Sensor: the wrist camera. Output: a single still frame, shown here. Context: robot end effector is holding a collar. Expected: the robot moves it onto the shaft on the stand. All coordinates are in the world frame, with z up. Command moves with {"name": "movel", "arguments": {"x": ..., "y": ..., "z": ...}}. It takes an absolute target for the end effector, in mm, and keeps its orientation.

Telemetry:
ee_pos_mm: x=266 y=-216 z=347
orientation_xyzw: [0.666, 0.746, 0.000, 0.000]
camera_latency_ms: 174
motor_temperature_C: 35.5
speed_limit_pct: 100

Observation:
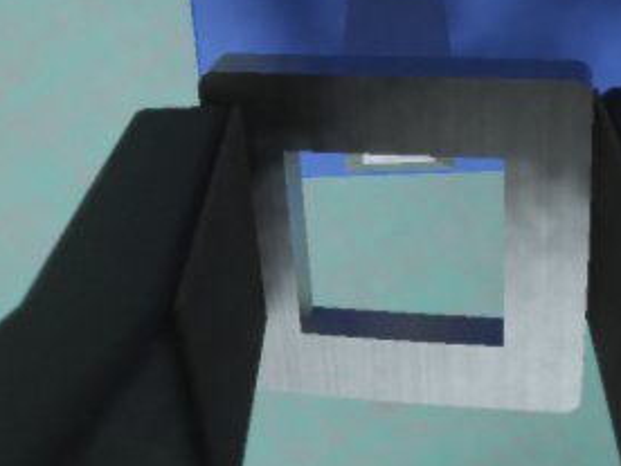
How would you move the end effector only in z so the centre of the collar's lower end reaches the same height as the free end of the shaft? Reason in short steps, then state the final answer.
Now at x=266 y=-216 z=347
Move by x=0 y=0 z=-5
x: 266 + 0 = 266
y: -216 + 0 = -216
z: 347 - 5 = 342
Answer: {"name": "movel", "arguments": {"x": 266, "y": -216, "z": 342}}
